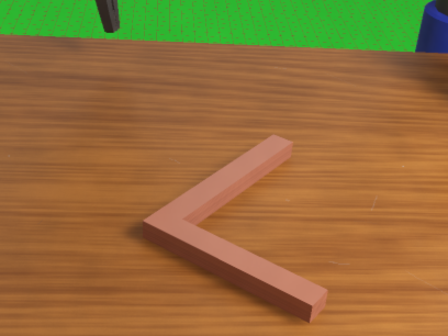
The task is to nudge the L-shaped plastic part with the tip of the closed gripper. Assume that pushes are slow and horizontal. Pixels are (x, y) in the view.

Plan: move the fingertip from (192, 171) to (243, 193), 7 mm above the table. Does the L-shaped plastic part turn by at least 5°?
Yes

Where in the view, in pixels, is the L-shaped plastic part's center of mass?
(231, 216)

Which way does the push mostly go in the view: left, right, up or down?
right
